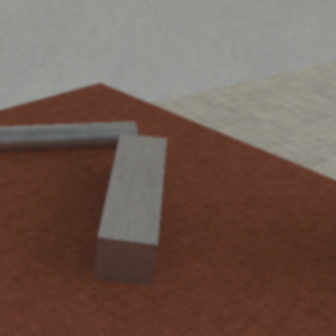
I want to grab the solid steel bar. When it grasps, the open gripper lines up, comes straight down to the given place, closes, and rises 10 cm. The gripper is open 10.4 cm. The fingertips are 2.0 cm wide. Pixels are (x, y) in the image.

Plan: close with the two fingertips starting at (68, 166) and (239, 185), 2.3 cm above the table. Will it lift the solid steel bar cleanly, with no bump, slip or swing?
Yes.
